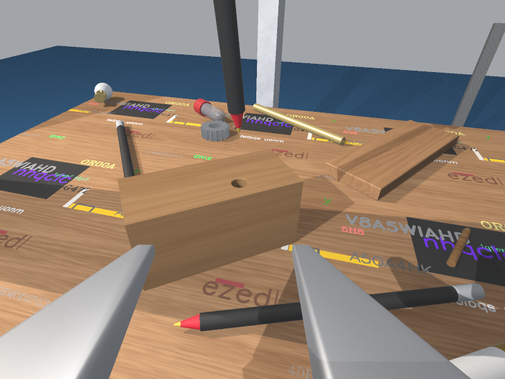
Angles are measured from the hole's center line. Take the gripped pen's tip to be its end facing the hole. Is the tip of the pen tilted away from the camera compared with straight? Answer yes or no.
yes

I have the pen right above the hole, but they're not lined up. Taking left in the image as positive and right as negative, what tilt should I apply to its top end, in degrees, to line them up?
-5.0°

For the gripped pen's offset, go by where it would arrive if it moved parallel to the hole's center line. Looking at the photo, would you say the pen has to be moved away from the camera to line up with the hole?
No
